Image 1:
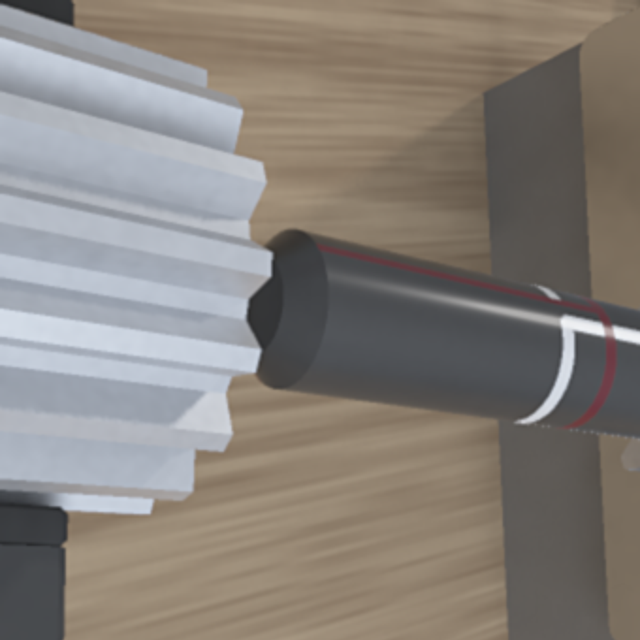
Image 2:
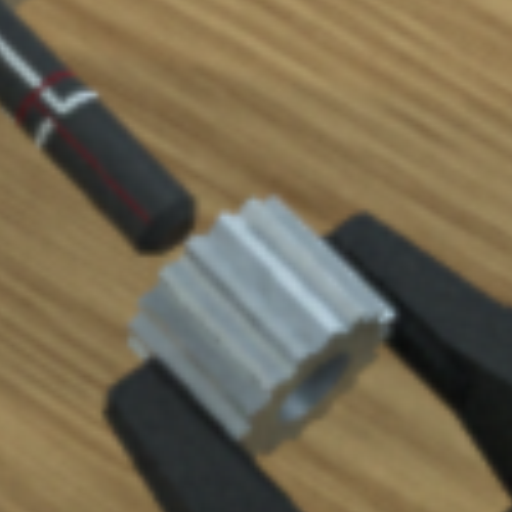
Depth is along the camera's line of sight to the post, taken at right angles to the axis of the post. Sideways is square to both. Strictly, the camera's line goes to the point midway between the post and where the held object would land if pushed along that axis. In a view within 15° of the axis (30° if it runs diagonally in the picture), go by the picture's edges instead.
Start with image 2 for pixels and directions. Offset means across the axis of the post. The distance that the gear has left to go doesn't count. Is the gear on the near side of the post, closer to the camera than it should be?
No
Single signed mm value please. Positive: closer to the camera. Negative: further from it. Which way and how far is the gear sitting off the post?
-1.3
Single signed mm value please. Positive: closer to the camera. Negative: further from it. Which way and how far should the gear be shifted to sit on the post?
1.3
